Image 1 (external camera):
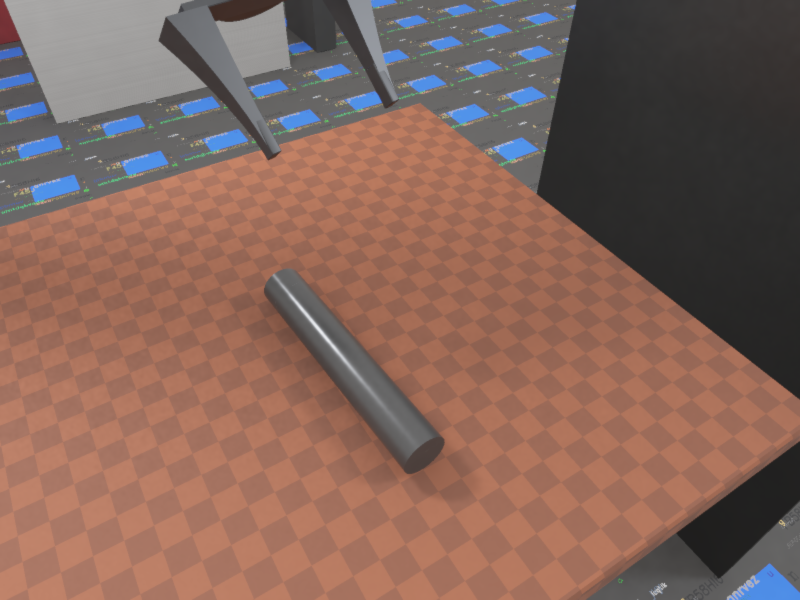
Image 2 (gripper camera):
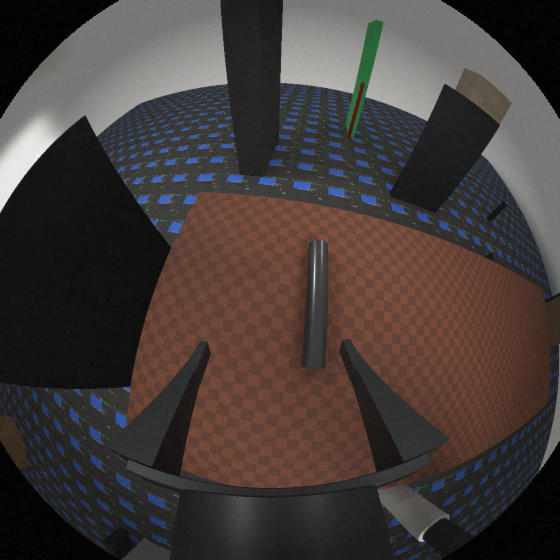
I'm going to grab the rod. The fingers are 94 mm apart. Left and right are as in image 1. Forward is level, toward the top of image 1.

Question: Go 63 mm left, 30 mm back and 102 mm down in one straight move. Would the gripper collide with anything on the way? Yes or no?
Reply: No
